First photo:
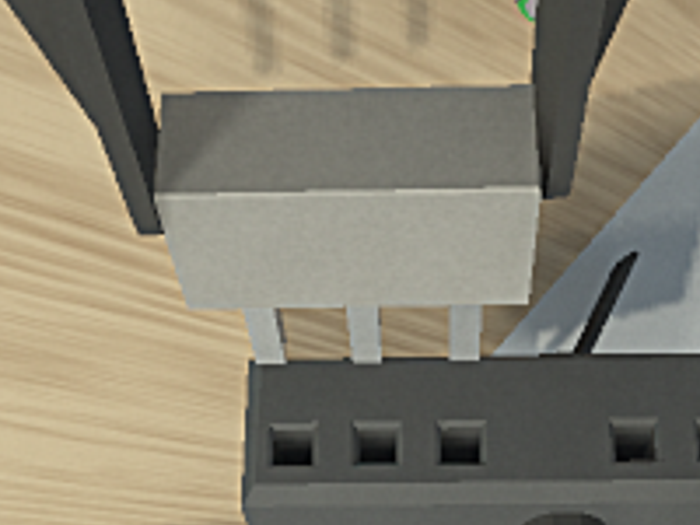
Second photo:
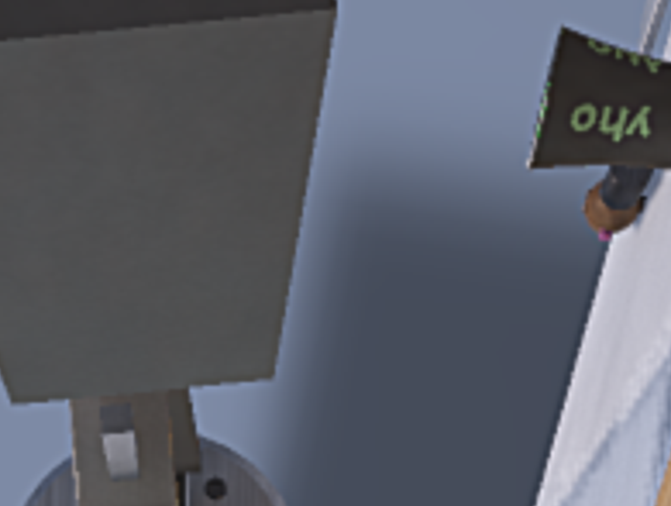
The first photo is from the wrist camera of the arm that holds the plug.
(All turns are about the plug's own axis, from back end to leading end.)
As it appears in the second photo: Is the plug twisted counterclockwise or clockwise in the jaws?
counterclockwise
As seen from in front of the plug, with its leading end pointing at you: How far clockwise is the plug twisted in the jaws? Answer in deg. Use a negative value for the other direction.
-5
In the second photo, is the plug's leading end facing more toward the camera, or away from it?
toward
